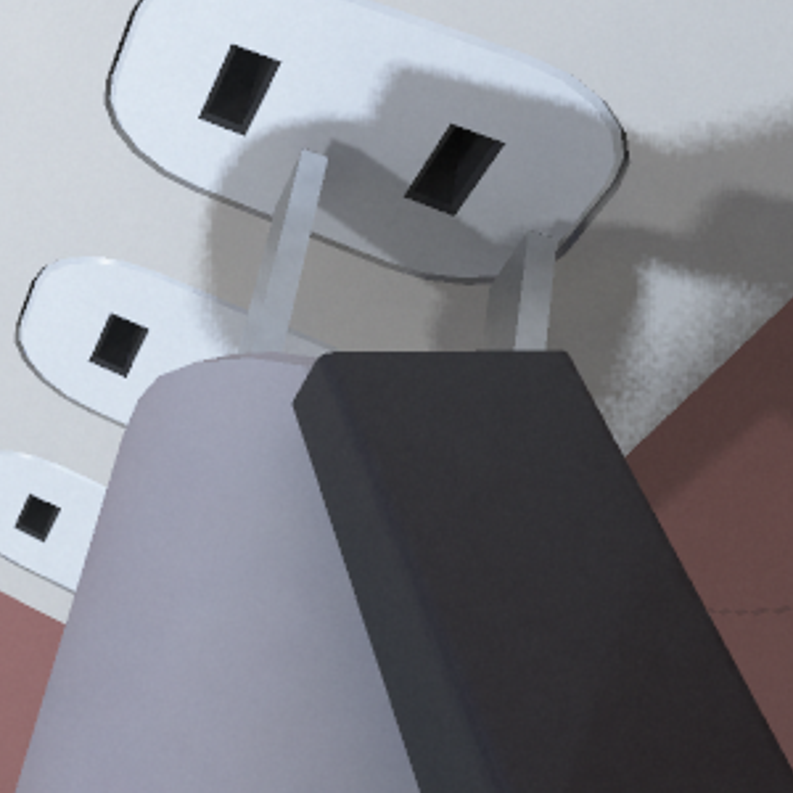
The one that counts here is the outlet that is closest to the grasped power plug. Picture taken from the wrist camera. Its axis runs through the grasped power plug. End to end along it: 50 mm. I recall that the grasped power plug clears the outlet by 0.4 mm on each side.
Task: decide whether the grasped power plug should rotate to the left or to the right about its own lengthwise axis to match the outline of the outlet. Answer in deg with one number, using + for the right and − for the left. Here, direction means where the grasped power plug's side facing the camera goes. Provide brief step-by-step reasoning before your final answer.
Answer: Across its tip, its midline runs from [289, 173] to [536, 263]
Matched to the outlet, that would run from [291, 171] to [535, 265]
So it's rolled about 2° to the left
Answer: 2
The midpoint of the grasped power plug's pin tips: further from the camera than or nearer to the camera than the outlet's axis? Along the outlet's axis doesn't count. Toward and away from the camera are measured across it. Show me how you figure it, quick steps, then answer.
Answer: Tip at [410, 217], outlet at [343, 130]
Gap along the axis ≈ 1.8 mm
Pushed straight in, it lands at [414, 195]
Its miss has a component of 46.2 px further from the camera
Scale that way ≈ 10.53 px/mm
Offset = 46.2 / 10.53 = 4.4 mm
Answer: Further
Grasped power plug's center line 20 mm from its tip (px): [356, 507]
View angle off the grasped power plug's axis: 51°
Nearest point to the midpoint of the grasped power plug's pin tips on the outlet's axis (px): [338, 151]
